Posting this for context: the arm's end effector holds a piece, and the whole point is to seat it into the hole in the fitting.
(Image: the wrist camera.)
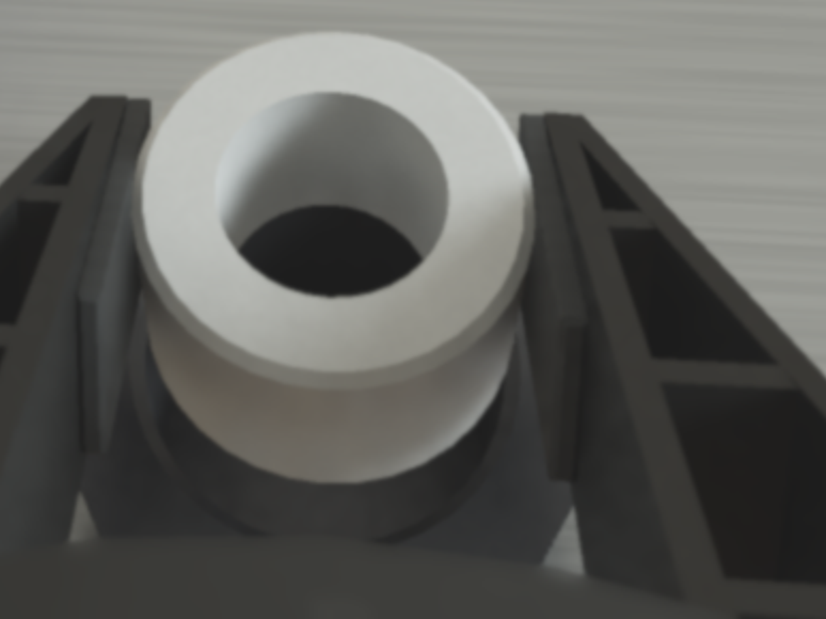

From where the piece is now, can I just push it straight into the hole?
Yes. It's lined up and straight, so guide it straight in.
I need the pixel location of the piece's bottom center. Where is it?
(328, 298)
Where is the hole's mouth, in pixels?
(323, 353)
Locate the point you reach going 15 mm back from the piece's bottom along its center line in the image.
(330, 216)
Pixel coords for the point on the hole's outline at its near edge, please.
(319, 537)
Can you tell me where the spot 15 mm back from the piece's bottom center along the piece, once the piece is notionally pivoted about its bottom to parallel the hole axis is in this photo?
(330, 216)
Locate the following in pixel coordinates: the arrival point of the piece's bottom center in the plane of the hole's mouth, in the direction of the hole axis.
(327, 355)
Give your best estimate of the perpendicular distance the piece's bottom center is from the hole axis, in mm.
0 mm
